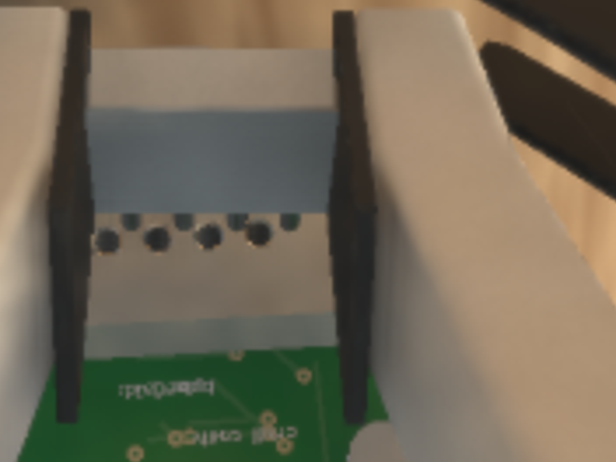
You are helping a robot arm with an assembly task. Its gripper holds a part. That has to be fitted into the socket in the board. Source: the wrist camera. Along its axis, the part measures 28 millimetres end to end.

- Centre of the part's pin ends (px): (210, 221)
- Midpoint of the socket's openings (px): (183, 236)
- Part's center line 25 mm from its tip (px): (211, 93)
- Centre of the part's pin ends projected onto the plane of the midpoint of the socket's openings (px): (208, 256)
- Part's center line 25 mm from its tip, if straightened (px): (219, 97)

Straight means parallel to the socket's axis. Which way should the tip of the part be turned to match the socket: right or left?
Left

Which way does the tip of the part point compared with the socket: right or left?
Right

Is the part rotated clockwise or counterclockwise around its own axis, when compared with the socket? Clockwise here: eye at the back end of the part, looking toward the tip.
Clockwise

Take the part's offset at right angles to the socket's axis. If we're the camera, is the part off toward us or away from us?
toward us

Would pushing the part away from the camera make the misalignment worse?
No
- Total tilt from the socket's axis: 2°
